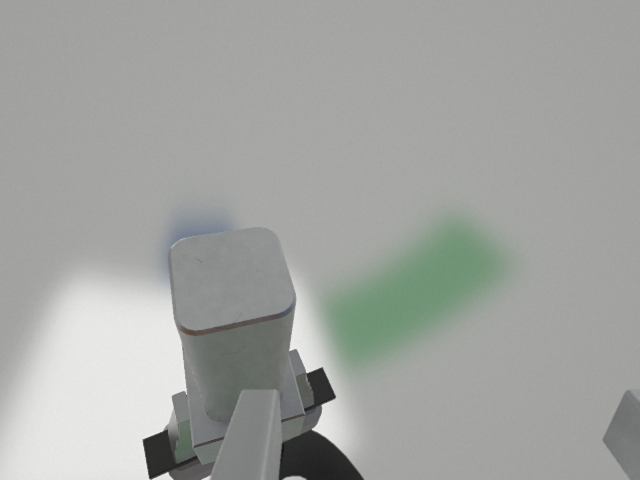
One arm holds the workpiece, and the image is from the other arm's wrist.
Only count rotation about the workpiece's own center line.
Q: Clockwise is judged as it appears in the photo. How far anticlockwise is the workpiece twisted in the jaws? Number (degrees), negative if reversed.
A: -7
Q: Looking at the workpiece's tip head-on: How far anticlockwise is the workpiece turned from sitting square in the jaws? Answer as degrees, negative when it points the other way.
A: -7
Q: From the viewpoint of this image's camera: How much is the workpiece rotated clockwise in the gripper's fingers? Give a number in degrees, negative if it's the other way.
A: 7
